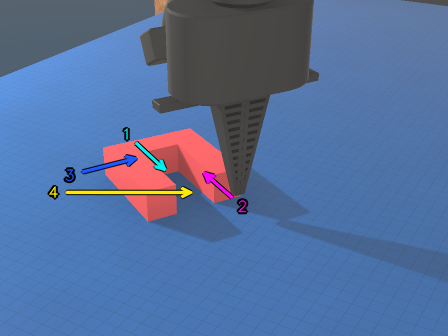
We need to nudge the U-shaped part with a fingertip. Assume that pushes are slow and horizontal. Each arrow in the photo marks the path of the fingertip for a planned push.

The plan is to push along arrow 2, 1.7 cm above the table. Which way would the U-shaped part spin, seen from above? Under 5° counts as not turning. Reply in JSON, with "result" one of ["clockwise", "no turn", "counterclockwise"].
{"result": "counterclockwise"}
